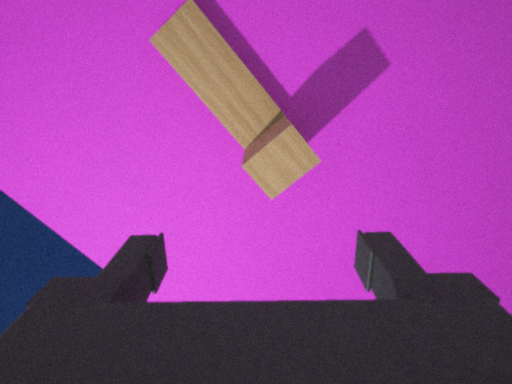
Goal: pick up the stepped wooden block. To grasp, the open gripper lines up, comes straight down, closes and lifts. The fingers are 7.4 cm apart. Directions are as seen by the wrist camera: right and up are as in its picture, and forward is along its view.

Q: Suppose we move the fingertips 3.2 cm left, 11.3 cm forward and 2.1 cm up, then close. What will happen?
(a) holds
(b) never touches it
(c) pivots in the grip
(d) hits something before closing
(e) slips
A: d

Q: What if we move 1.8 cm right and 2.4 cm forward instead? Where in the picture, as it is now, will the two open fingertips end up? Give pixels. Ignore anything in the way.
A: (218, 241) and (377, 239)

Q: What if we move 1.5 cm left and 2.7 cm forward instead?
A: (150, 239) and (305, 237)
